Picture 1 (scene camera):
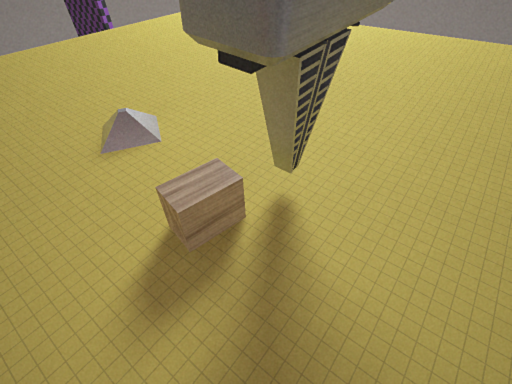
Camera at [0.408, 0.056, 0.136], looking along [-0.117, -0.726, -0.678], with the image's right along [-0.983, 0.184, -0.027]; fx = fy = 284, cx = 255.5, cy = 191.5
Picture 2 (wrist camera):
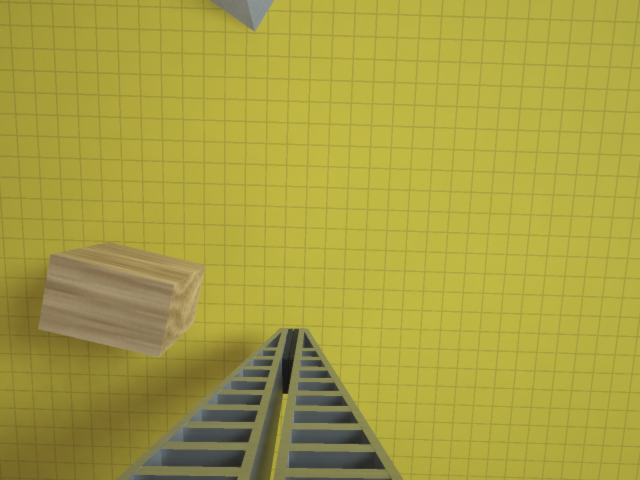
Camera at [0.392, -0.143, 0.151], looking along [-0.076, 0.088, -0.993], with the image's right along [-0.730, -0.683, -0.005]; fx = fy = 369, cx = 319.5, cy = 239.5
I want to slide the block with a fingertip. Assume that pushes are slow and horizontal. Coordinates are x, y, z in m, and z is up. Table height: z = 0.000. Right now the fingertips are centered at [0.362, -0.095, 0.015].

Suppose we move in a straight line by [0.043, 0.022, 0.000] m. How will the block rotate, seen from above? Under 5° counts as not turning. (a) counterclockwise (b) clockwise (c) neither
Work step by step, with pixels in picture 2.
The push goes from [293, 343] to [172, 309].
In picture 2, it goes mostly left.
The center of mass is at [131, 293].
The push's line passes through the center of mass.
Pushing left, through the center of mass, slides it with almost no turn.
Answer: c
